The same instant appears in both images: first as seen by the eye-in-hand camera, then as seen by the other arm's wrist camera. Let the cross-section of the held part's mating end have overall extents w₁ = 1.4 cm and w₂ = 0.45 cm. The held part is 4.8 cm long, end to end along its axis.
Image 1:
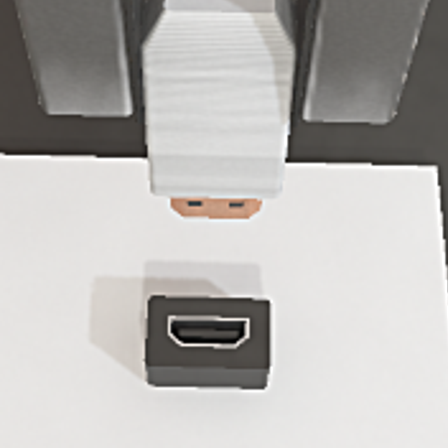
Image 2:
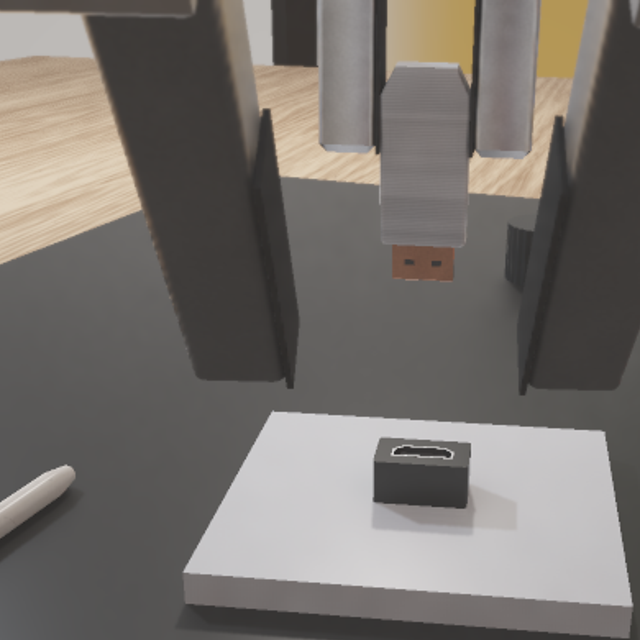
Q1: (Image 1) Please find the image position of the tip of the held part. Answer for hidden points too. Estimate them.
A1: (215, 206)
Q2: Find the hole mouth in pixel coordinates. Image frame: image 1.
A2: (208, 331)
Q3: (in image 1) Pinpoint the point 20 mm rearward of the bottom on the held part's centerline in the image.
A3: (217, 130)
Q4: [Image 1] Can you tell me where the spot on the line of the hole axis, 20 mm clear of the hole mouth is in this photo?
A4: (209, 289)
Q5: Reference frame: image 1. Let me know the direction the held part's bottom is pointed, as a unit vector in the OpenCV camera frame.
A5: [-0.01, 0.59, 0.81]
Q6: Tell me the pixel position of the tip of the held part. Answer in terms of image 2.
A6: (423, 277)
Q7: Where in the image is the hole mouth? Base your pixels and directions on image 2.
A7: (422, 451)
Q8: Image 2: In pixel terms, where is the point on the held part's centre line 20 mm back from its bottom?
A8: (424, 192)
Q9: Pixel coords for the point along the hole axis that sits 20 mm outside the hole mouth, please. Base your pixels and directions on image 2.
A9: (424, 378)
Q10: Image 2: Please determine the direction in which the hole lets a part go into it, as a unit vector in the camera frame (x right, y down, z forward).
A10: [-0.02, 0.92, 0.39]
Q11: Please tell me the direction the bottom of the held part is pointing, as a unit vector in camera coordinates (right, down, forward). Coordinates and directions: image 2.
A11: [-0.01, 0.89, 0.46]
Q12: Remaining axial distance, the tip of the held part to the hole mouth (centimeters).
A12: 4.63 cm
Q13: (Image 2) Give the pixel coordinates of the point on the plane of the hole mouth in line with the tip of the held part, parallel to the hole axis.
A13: (418, 456)
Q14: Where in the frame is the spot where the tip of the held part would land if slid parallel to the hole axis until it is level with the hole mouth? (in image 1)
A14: (213, 319)
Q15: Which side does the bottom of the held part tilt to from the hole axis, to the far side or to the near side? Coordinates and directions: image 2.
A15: Far side
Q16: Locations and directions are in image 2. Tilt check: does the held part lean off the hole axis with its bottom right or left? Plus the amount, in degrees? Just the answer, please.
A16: 0°
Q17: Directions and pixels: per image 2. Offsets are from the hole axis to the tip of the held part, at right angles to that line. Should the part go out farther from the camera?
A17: Yes
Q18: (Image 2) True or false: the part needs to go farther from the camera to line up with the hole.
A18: True
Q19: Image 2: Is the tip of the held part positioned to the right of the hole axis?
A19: No
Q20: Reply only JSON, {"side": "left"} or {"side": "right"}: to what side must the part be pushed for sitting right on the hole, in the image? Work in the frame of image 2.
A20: {"side": "right"}
